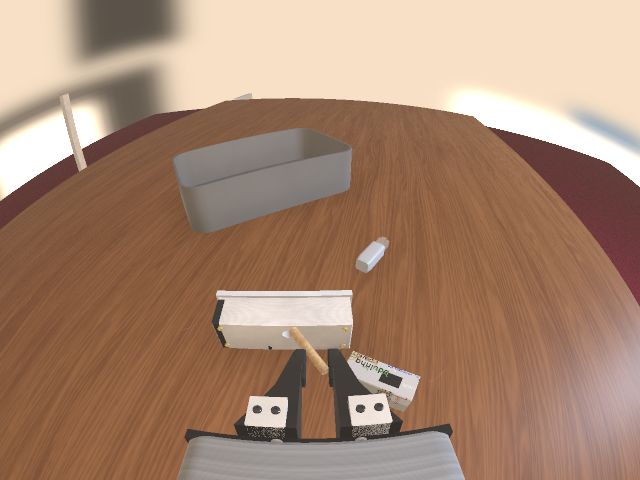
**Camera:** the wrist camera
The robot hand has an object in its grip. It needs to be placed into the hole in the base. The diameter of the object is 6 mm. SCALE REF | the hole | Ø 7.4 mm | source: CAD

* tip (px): (292, 330)
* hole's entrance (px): (287, 334)
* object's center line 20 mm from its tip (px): (309, 351)
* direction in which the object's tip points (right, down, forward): [-0.57, -0.49, 0.66]
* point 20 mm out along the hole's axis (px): (286, 358)
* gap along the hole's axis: 4.2 mm
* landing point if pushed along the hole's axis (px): (293, 325)
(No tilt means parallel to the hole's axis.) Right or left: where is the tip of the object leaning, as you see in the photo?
left
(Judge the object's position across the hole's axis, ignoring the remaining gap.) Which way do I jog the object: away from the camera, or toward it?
away
